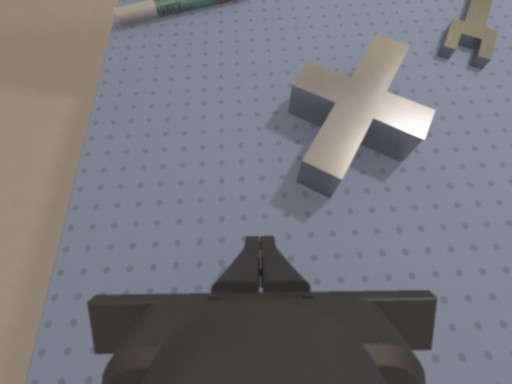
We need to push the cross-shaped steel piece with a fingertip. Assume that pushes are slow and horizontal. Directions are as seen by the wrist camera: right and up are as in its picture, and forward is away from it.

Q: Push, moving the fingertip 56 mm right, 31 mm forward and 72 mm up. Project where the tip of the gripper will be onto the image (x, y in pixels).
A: [335, 142]

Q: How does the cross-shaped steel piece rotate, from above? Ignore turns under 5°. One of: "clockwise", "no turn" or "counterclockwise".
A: no turn

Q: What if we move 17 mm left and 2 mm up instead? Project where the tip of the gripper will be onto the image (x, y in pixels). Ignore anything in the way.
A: [232, 247]

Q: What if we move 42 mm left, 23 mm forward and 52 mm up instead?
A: [199, 169]

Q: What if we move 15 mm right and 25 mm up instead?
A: [284, 210]

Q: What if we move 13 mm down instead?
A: [260, 270]
